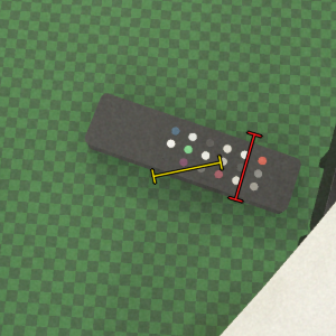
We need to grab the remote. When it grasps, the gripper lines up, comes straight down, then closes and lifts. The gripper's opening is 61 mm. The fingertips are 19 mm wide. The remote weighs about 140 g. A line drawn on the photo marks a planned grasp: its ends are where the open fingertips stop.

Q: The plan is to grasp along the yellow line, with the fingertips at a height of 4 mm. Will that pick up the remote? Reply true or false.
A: false
